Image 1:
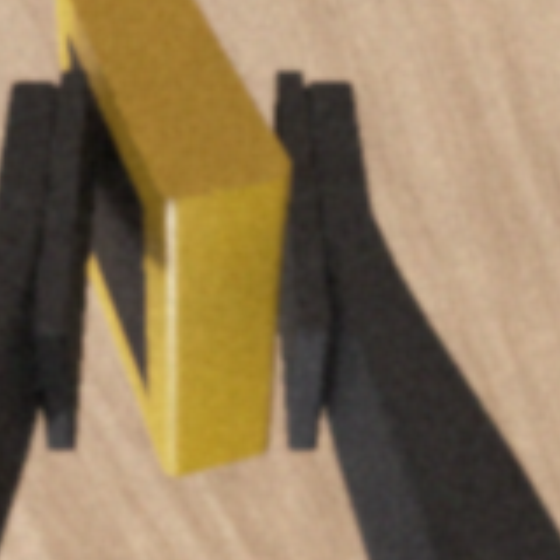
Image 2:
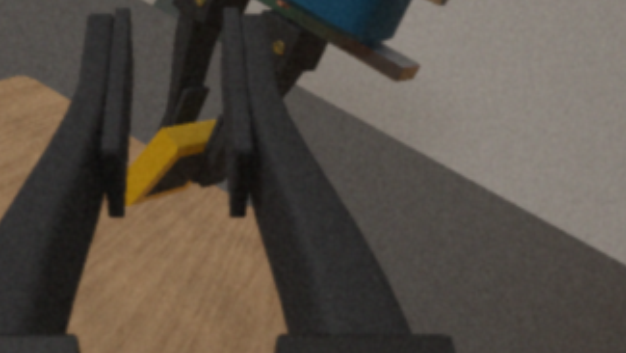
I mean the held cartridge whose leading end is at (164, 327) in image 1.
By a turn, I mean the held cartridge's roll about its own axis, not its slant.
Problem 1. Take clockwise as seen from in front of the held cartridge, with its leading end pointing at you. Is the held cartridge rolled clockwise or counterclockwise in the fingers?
Clockwise

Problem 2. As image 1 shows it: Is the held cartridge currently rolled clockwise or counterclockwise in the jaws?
Counterclockwise
